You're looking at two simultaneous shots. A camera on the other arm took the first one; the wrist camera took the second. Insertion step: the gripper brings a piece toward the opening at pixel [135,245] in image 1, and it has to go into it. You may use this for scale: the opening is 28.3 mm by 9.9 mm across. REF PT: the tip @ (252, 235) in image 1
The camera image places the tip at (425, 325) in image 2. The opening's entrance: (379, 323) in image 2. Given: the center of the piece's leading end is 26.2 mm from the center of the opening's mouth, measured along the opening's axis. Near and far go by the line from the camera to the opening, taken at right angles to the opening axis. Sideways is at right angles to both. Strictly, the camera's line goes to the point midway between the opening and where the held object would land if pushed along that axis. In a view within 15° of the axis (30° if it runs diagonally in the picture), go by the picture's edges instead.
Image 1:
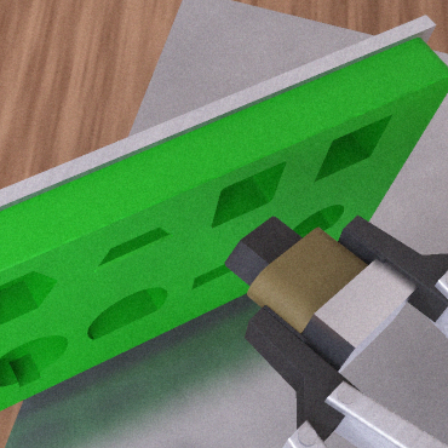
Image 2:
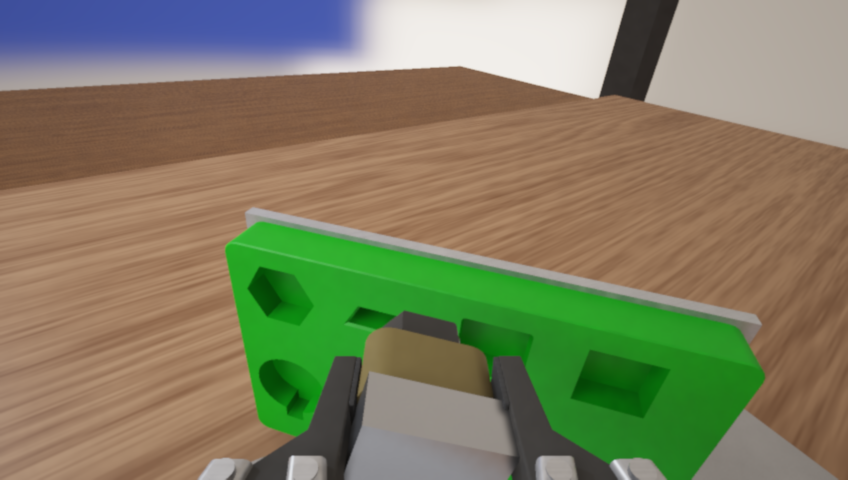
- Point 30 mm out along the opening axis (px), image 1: (179, 319)
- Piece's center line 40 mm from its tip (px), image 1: (363, 324)
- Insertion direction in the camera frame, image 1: [-0.45, -0.79, 0.42]
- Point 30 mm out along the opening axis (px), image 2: (348, 380)
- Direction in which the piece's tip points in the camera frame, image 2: [0.00, -0.48, 0.88]
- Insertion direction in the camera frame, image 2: [0.28, -0.48, 0.83]
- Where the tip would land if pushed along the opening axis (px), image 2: (445, 276)
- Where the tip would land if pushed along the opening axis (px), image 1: (207, 170)
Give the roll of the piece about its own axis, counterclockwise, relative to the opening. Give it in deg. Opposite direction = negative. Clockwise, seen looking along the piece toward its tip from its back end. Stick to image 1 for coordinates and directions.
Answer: -13
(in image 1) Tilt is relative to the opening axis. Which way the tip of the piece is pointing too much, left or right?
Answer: It points too much to the left.
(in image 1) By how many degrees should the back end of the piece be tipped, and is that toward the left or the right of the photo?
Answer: 16°, toward the left.
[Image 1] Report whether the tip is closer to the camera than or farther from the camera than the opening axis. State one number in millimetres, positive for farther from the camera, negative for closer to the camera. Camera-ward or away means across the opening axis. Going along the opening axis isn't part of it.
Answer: -19
